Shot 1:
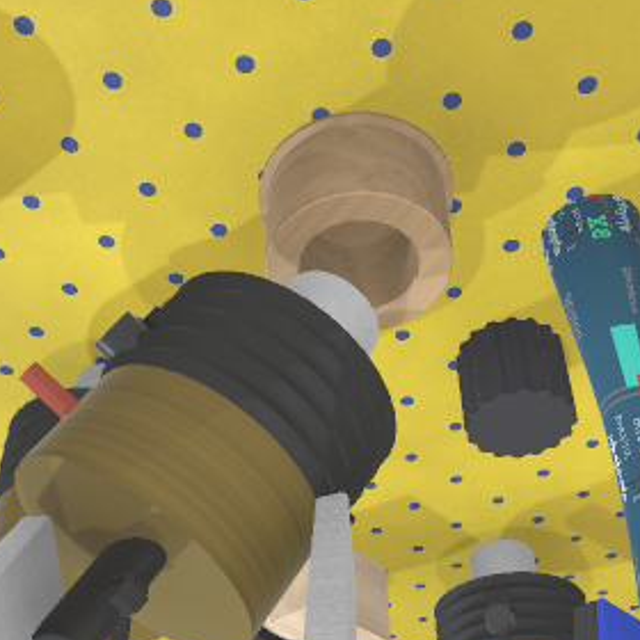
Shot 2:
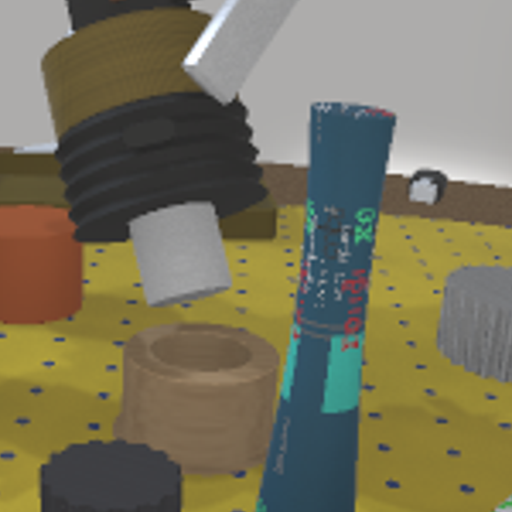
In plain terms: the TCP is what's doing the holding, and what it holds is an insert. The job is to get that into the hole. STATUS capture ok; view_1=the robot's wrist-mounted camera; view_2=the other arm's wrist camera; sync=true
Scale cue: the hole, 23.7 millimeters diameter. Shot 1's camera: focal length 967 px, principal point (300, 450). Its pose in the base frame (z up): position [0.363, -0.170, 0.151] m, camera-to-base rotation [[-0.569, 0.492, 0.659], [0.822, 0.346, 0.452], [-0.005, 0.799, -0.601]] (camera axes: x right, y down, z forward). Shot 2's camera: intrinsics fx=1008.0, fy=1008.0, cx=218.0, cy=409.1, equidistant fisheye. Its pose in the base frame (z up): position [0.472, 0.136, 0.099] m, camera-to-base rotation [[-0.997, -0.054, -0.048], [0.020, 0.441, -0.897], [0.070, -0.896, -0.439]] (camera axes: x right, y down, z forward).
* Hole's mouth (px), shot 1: (358, 269)
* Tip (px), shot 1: (333, 313)
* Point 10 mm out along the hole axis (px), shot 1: (360, 304)
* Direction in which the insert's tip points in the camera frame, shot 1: [0.52, -0.68, 0.52]
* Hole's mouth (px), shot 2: (201, 350)
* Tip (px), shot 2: (190, 296)
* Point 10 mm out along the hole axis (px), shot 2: (204, 311)
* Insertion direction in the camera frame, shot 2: [-0.07, 0.90, 0.44]
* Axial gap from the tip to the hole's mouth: 12 mm
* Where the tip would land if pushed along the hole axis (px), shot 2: (187, 343)
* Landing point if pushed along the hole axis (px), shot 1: (332, 271)
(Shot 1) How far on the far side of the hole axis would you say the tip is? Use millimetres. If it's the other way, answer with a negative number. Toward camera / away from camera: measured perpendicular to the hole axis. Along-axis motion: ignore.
0
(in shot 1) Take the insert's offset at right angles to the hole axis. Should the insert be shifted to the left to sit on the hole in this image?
No
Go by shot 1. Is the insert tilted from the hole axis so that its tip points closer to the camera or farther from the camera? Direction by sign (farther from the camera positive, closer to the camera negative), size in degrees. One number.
+2.6
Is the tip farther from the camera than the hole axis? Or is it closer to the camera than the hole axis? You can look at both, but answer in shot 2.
Farther
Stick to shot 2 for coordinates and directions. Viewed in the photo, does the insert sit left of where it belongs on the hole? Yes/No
Yes
